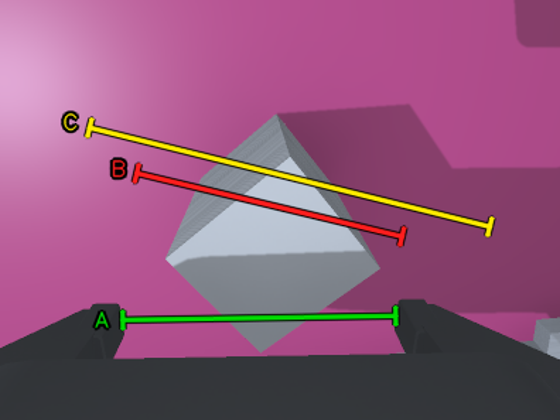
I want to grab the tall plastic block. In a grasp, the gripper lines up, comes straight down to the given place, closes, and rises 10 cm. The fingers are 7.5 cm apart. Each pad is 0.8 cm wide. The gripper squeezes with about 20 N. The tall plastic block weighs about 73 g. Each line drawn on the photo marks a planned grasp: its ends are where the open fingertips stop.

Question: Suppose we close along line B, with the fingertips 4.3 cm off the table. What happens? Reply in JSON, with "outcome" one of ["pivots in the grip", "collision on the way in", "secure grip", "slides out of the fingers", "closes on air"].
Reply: {"outcome": "secure grip"}
